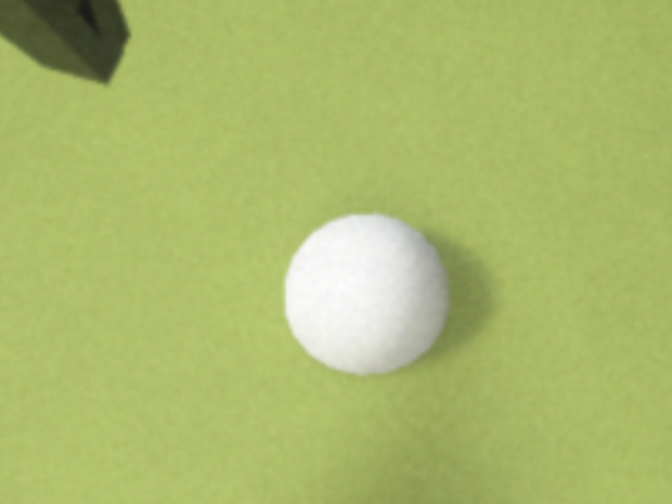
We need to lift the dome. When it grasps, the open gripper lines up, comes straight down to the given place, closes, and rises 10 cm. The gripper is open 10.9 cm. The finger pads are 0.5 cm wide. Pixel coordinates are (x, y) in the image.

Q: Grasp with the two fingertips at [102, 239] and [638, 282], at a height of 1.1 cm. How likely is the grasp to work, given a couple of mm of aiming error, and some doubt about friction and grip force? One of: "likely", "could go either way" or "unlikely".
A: could go either way
